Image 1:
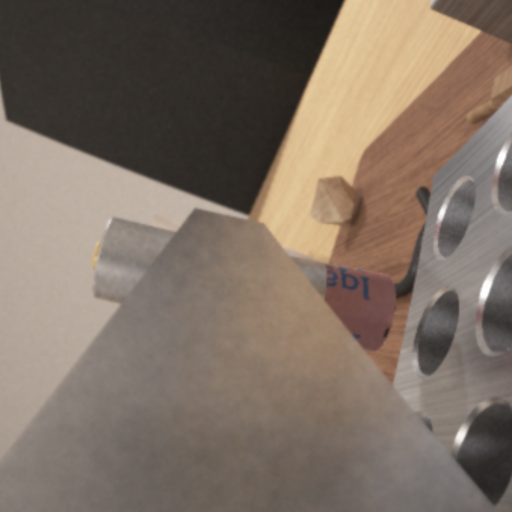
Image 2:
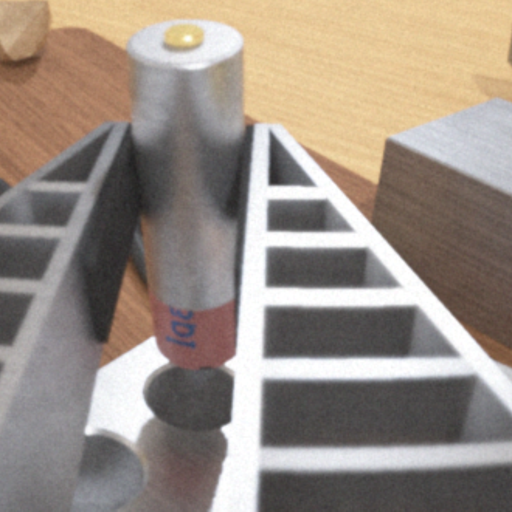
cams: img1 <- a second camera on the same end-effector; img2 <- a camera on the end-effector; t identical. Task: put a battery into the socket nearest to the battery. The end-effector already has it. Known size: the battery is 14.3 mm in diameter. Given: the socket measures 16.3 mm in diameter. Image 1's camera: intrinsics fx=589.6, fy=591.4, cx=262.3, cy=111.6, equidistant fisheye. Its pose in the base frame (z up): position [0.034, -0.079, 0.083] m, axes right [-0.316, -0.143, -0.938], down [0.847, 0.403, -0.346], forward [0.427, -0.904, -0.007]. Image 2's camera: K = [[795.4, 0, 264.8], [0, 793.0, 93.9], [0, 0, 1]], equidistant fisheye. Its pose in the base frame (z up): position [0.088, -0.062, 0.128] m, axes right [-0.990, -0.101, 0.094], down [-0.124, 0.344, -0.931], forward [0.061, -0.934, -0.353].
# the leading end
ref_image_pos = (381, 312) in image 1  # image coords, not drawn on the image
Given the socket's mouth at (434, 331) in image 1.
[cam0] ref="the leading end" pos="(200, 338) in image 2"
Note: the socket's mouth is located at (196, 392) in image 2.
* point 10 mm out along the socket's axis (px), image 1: (385, 317)
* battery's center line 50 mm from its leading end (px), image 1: (102, 256)
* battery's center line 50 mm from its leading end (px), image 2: (184, 39)
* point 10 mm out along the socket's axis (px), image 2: (199, 345)
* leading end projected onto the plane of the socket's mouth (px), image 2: (197, 389)
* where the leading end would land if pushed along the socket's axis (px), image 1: (434, 328)
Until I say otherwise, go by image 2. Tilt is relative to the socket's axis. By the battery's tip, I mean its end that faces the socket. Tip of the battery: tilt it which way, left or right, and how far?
5° to the left
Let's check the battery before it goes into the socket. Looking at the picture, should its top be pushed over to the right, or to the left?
Right
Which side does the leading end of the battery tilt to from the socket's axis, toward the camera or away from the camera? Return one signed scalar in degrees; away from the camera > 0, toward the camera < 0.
7
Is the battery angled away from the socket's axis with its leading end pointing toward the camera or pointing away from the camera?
away
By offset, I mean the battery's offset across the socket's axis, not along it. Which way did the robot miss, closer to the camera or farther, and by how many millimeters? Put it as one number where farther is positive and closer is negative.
+0.8 mm
